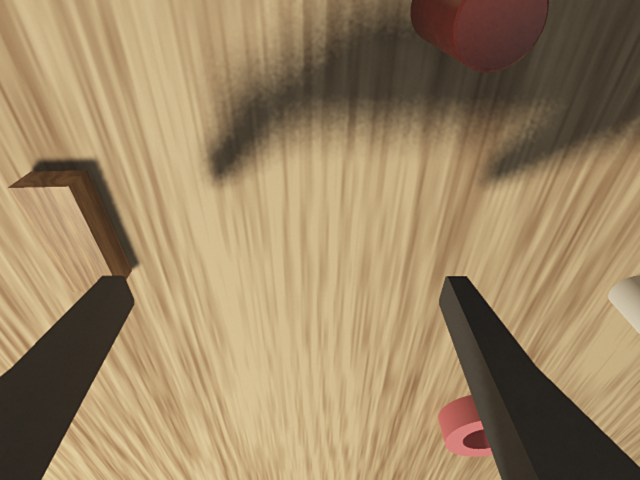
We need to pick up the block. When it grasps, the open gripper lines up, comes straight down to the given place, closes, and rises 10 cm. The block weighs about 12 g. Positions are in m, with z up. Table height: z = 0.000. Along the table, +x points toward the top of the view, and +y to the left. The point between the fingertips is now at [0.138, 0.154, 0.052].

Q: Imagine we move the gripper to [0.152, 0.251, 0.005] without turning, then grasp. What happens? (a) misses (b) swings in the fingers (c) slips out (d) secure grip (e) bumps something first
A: d
